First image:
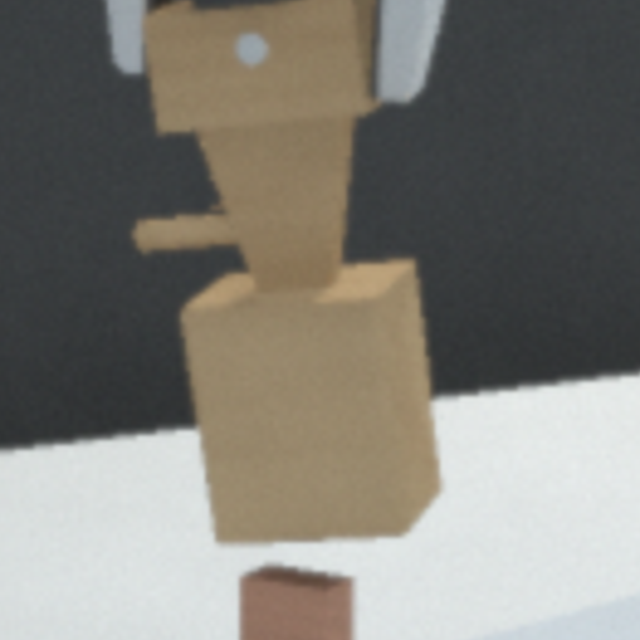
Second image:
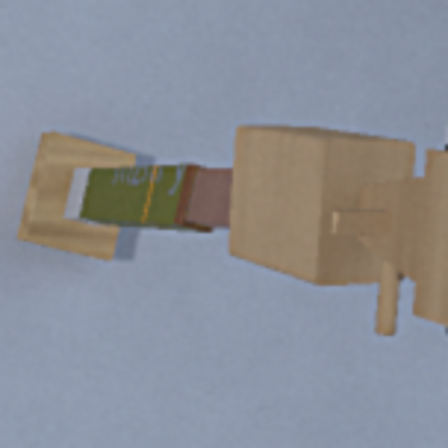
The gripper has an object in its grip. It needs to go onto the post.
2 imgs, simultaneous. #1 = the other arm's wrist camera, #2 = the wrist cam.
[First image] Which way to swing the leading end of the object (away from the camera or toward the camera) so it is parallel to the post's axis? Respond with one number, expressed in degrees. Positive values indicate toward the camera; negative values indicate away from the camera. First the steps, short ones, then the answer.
If it were straight, the object would be seen about 75° from end-on
It's seen about 74° from end-on
Its back end leans 75 - 74 = 1° toward the camera, so its leading end points away from the camera
Answer: 1
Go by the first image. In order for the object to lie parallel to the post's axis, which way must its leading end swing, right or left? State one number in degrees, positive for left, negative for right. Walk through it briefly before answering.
Leading end at x=330, y=518
30 mm back along its center line: x=288, y=211
If it were straight, that would be at x=332, y=207
The difference has a component of 44.5 px left
At about 10.7 px/mm, that's 44.5 / 10.7 = 4.2 mm
Its back end leans asin(4.2 / 30) = 8° that way, so its leading end points right
Answer: 8
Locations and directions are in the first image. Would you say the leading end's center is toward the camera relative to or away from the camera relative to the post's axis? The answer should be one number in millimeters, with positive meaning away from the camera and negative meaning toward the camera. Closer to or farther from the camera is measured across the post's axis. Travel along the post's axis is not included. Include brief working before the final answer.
The first image: leading end at x=330, y=518, post at x=297, y=576
The second image: leading end at x=274, y=190, post at x=295, y=200
Let g be the gap along the axis, d the offset away from the first image's camera, and s the offset to the right in the first image
s ≈ 3.2 mm
In the first image it looks 5.6 mm out along the axis: 0.96 g + 0.28 d = 5.6
In the second image it looks -3.2 mm out along the axis: 0.51 g - 0.82 d - 0.25 s = -3.2
Solving: g = 4.2 mm, d = 5.5 mm
Answer: 5.5
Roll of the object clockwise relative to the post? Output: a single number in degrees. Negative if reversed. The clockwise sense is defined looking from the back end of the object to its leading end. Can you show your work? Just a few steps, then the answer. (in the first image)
Across its leading end, its midline runs from x=236, y=523 to x=426, y=513
Matched to the post, that would run from x=246, y=515 to x=417, y=521
So it's rolled about 14° counterclockwise
Answer: -14
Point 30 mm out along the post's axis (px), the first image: x=298, y=263
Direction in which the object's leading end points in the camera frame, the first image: [0.14, 0.92, 0.36]
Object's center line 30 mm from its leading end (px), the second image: x=400, y=220
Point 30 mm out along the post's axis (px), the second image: x=410, y=202
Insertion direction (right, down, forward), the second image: [-0.47, -0.05, 0.88]
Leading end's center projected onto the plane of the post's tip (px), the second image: x=260, y=190
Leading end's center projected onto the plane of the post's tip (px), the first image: x=329, y=561
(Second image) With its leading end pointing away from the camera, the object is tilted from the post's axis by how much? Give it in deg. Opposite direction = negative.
-3
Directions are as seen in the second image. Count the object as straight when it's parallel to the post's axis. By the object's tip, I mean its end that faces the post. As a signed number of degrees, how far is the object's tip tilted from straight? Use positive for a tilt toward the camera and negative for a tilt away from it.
+3°
